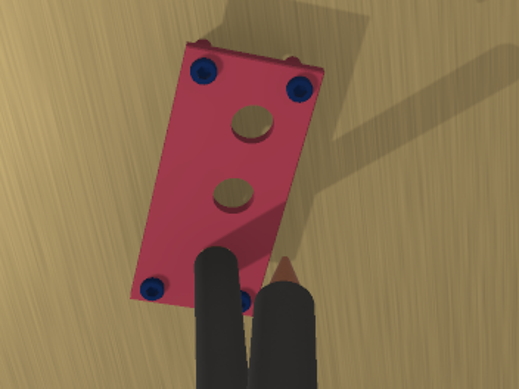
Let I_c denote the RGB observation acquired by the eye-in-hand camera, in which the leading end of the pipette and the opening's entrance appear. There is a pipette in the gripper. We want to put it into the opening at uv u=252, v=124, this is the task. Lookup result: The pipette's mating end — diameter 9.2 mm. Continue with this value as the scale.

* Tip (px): (285,259)
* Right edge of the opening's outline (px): (274,121)
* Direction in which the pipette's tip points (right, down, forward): [0.05, -0.36, 0.93]
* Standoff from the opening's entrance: 44.6 mm
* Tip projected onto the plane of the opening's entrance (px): (266,159)
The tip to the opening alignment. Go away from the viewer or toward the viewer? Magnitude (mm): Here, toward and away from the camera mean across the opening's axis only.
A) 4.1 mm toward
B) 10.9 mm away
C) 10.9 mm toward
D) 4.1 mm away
C
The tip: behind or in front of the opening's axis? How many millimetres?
Behind, 10.9 mm
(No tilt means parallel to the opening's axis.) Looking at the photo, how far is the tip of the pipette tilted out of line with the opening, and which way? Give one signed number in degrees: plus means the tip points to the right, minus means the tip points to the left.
7°
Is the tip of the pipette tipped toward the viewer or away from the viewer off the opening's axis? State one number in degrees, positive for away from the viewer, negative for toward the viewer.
3
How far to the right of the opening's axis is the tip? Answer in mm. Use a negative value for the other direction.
2.2
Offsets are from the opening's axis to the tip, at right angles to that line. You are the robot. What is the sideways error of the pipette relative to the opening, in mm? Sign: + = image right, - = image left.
+2.2 mm
